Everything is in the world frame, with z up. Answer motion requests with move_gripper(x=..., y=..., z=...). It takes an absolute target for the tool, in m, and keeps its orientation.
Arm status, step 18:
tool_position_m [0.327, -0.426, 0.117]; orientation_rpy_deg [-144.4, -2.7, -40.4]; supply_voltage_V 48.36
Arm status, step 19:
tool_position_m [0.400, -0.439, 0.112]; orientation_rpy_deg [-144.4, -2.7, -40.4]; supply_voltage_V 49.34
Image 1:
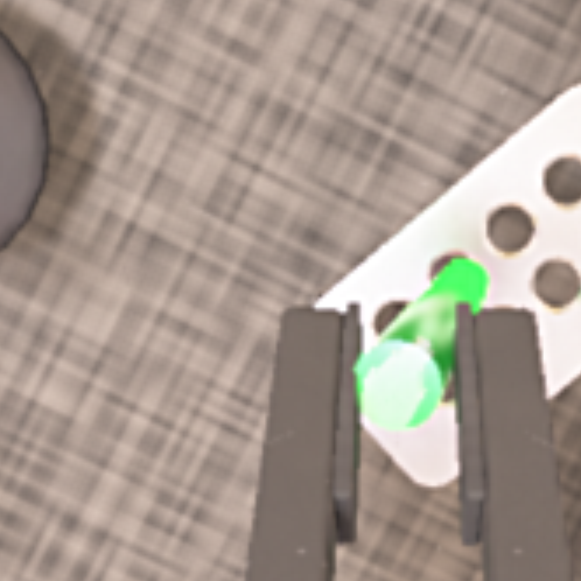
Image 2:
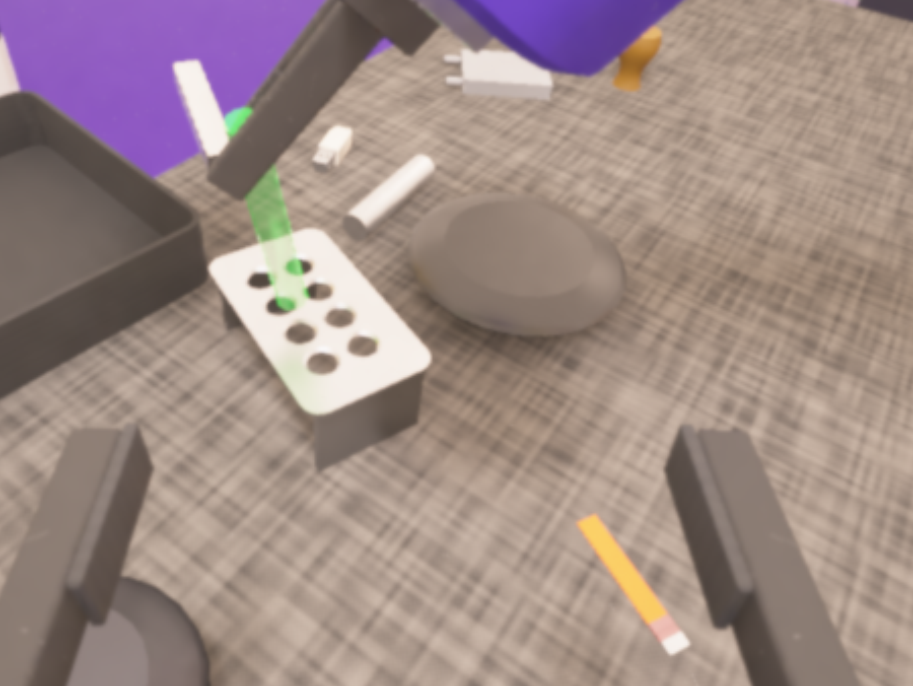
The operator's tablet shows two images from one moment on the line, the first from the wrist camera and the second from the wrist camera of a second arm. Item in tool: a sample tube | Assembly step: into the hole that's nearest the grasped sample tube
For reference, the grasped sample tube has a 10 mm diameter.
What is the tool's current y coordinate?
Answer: -0.439 m
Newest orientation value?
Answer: [-144.4, -2.7, -40.4]
